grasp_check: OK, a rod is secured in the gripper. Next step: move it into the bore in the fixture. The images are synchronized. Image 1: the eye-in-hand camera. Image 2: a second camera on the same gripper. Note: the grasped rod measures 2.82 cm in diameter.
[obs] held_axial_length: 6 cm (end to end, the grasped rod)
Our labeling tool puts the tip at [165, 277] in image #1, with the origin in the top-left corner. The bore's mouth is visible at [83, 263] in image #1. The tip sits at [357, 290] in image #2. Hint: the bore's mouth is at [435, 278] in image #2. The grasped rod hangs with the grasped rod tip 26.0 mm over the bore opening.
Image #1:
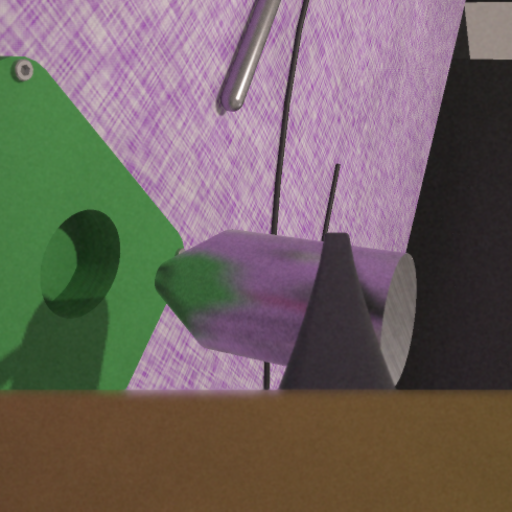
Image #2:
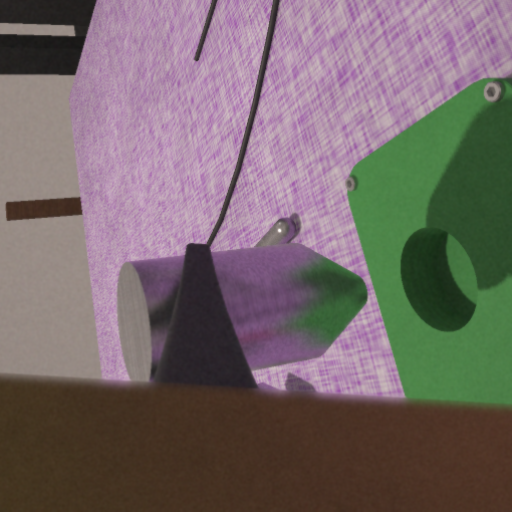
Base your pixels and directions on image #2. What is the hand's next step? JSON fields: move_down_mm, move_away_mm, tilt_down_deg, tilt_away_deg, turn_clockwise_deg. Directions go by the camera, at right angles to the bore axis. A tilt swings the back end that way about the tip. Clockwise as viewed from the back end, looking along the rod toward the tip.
{"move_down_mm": 0.0, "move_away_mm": -0.1, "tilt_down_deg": 0, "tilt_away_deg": 0, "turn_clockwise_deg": 0}
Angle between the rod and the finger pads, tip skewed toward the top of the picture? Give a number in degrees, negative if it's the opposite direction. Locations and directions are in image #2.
1.1
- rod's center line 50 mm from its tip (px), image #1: [354, 311]
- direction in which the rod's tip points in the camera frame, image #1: [-0.93, -0.06, 0.36]
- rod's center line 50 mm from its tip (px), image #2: [176, 318]
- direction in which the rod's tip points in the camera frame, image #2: [0.93, -0.04, 0.36]
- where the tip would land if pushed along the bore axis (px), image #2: [435, 278]
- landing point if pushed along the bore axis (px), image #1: [83, 263]
